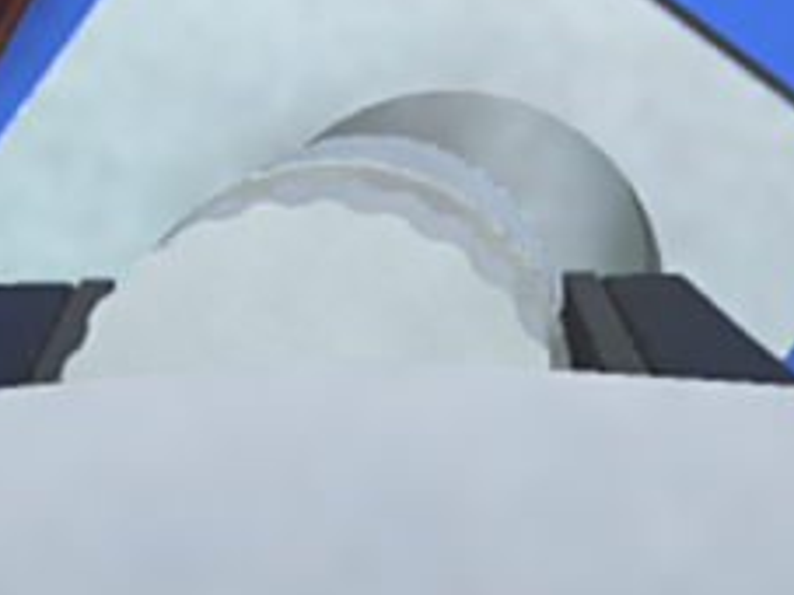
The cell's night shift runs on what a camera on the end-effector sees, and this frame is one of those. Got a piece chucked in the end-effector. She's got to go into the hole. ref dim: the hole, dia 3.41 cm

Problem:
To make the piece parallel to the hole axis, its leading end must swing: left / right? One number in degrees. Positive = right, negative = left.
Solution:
-4
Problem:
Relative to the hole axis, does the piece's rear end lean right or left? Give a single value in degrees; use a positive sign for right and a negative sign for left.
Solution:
-4
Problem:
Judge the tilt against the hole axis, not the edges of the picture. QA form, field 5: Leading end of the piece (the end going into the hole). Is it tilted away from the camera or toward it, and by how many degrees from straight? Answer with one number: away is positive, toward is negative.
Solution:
9°
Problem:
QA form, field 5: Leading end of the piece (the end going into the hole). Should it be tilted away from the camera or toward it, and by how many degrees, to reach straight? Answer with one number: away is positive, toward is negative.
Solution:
-9°
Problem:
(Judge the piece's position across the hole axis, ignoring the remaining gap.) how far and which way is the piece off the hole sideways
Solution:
6.0 mm left
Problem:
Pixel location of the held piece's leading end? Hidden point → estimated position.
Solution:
[375, 314]
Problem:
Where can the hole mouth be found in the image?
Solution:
[450, 301]
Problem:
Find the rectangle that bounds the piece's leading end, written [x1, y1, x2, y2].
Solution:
[220, 158, 531, 470]
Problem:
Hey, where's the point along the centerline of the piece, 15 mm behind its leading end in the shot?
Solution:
[358, 350]
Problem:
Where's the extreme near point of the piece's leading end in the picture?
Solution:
[367, 158]
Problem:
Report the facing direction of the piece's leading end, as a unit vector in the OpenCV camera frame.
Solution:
[0.08, -0.01, 1.00]
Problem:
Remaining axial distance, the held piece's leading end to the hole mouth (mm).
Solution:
2.1 mm
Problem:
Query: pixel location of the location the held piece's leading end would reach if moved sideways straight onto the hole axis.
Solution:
[451, 309]
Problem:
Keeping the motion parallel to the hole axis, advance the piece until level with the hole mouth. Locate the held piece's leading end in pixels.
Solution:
[375, 306]
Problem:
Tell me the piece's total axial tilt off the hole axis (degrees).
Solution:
9°
